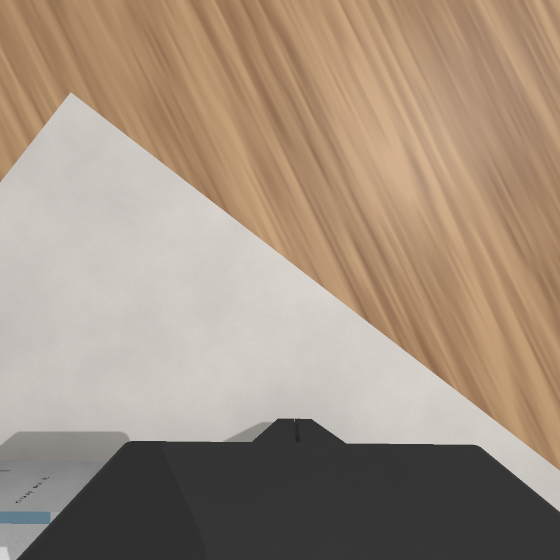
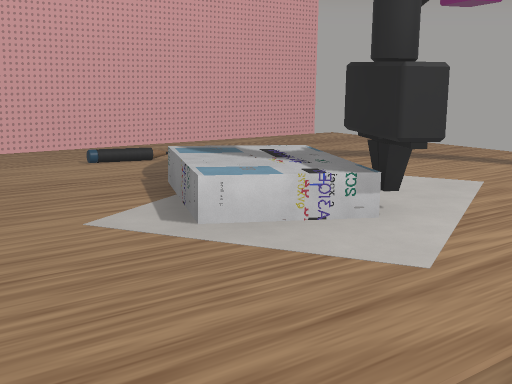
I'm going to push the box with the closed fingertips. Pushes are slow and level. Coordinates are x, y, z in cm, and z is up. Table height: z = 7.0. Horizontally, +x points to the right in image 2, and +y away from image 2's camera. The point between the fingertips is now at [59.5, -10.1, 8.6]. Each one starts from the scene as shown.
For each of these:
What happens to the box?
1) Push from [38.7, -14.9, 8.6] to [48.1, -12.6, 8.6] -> It slides, and turns counterclockwise by about 20° (seen from above).
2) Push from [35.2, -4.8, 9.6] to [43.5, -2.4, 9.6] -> It slides, and turns clockwise by about 15° (seen from above).
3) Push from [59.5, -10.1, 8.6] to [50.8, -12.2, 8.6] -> It slides, and turns clockwise by about 25° (seen from above).
